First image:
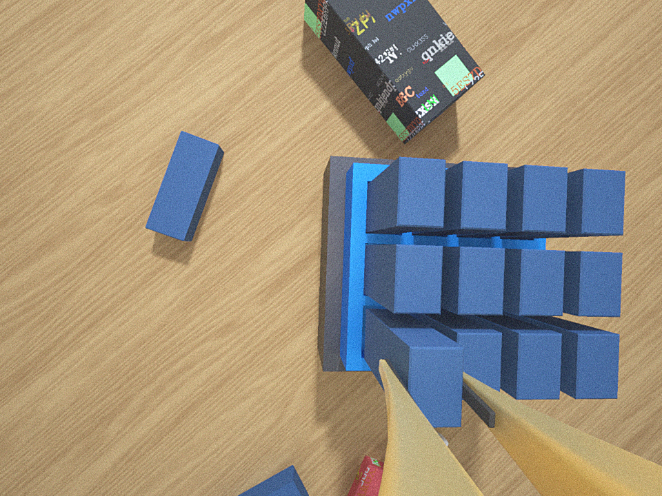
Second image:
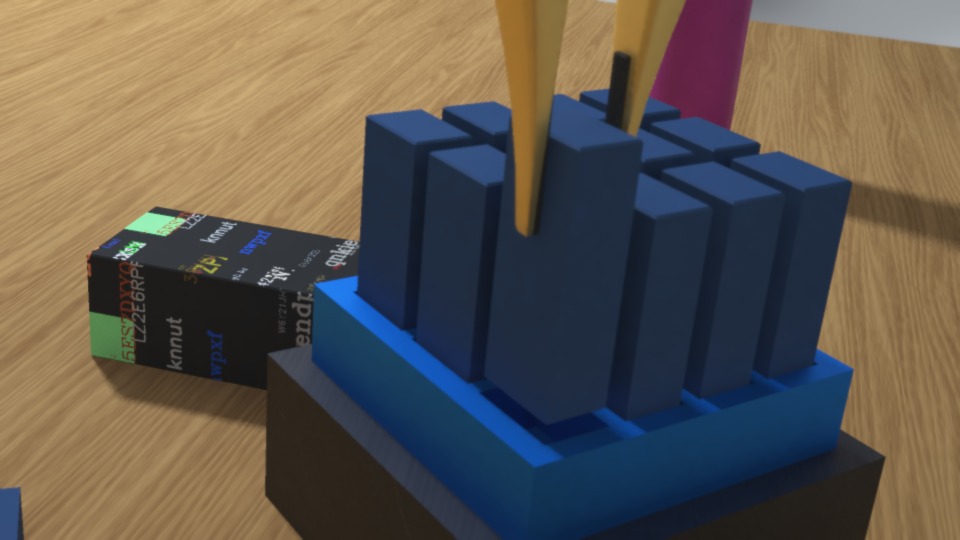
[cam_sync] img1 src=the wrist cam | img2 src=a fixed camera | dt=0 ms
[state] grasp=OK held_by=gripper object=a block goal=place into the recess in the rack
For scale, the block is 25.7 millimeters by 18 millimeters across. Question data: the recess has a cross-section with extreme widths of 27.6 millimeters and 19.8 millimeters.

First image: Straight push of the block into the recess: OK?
Yes. It's lined up and straight, so push it straight in.
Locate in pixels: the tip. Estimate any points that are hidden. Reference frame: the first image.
[382, 333]
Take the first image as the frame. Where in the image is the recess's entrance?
[380, 332]
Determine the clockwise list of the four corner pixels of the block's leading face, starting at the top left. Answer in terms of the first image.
[366, 309], [398, 310], [397, 357], [365, 357]
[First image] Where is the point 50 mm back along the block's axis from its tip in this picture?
[416, 367]
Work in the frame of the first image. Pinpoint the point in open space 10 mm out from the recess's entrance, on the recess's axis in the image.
[385, 336]
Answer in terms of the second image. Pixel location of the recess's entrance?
[543, 409]
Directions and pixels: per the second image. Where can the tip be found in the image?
[543, 393]
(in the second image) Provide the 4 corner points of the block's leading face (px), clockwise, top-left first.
[487, 378], [541, 365], [601, 409], [546, 424]
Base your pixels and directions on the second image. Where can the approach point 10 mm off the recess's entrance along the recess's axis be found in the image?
[547, 373]
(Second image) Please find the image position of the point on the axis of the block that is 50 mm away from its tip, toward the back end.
[566, 203]
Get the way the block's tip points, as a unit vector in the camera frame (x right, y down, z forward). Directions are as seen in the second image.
[-0.08, 0.91, 0.40]
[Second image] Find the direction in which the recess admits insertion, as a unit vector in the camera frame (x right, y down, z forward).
[-0.08, 0.91, 0.40]
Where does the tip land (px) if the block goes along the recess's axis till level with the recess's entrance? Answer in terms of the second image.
[541, 409]
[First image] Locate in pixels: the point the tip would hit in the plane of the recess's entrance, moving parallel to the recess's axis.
[380, 331]
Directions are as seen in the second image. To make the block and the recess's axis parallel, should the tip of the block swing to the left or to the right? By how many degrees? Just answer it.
0 degrees
